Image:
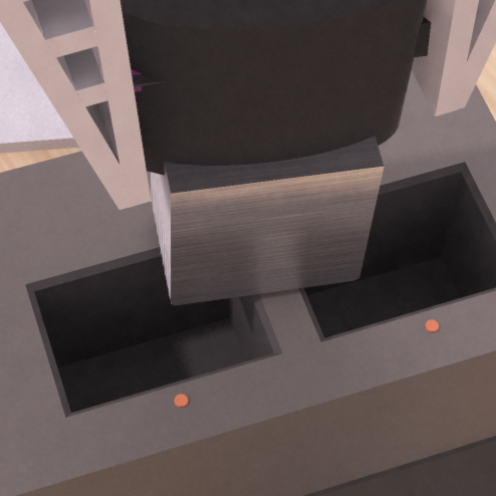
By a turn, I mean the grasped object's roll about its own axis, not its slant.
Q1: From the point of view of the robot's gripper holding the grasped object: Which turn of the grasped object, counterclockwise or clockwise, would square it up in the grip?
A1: Counterclockwise

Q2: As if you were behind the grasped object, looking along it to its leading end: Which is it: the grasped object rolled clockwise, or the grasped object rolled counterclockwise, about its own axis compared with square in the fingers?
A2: Clockwise

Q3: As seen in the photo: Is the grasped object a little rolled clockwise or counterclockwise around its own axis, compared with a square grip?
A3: Clockwise
